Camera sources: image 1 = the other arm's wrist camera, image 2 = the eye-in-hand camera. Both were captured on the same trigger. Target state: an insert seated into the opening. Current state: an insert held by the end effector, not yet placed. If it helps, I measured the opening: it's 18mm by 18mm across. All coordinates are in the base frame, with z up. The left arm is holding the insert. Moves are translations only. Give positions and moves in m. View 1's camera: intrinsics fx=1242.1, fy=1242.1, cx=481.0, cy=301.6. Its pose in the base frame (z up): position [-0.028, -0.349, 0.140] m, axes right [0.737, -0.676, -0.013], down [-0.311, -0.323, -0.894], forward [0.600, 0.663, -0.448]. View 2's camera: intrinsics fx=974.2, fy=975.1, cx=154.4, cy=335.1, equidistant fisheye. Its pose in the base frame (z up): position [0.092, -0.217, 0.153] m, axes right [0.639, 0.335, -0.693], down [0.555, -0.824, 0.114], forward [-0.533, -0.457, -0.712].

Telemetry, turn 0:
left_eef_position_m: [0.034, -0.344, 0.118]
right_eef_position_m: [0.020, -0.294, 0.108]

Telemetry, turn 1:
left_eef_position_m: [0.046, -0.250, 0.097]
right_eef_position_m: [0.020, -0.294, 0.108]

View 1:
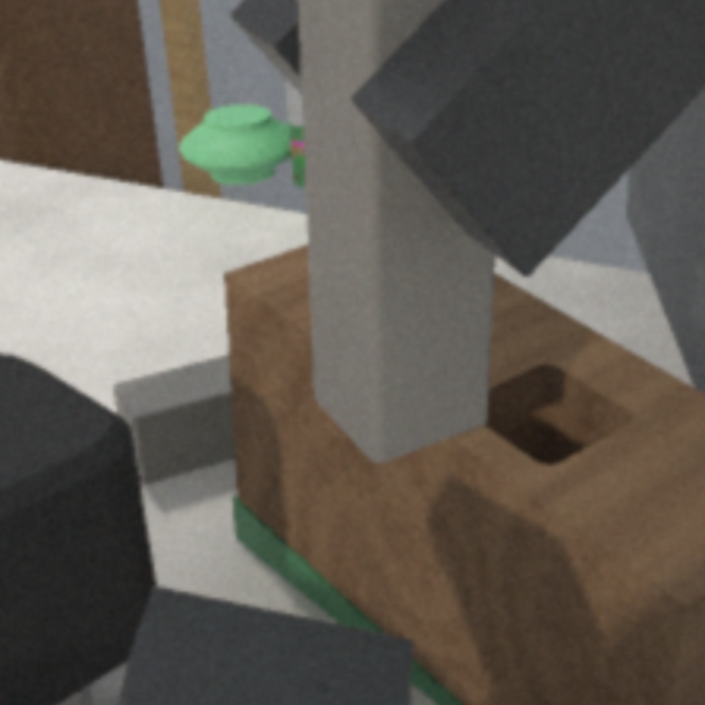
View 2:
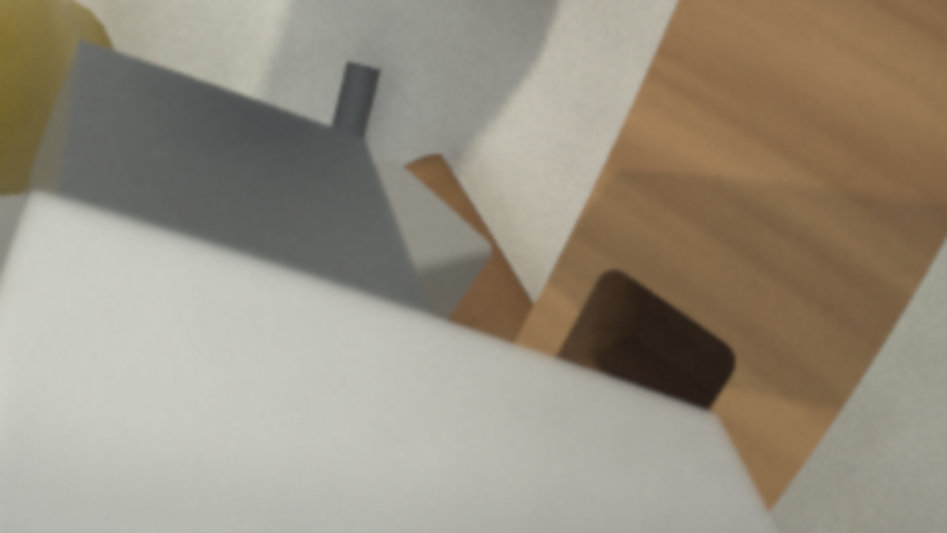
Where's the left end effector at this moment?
[0.046, -0.250, 0.097]
